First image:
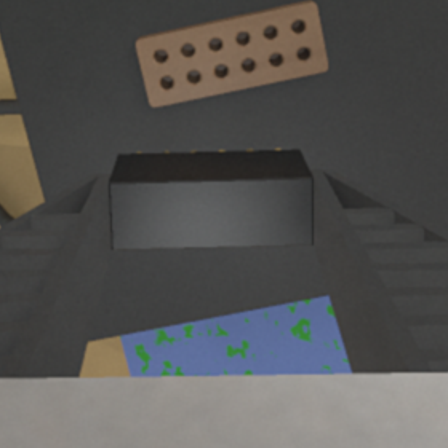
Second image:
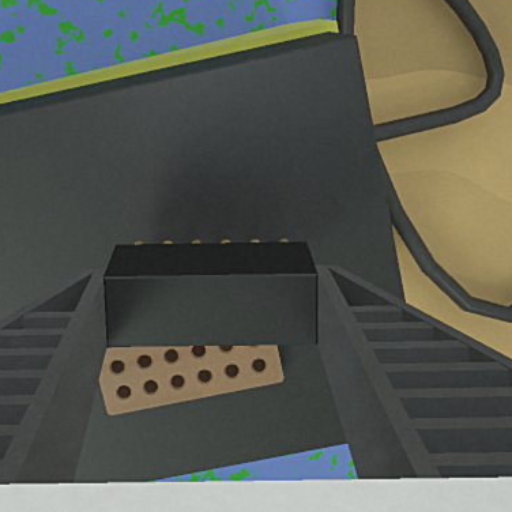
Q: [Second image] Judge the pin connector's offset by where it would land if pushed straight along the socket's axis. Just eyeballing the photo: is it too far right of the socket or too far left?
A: It's too far right.
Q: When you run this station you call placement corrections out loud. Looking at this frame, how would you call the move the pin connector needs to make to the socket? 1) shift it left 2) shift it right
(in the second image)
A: 1
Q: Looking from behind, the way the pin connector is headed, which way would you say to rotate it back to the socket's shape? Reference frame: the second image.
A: Counterclockwise.
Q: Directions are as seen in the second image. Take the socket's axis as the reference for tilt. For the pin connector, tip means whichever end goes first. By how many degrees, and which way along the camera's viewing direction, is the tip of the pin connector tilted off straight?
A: 2° toward the camera
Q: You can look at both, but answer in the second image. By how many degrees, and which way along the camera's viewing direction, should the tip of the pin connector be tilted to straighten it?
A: 2° away from the camera
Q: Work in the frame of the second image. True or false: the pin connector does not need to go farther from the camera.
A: False
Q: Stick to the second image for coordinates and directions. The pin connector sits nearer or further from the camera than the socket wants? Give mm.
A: Nearer, 21.0 mm.
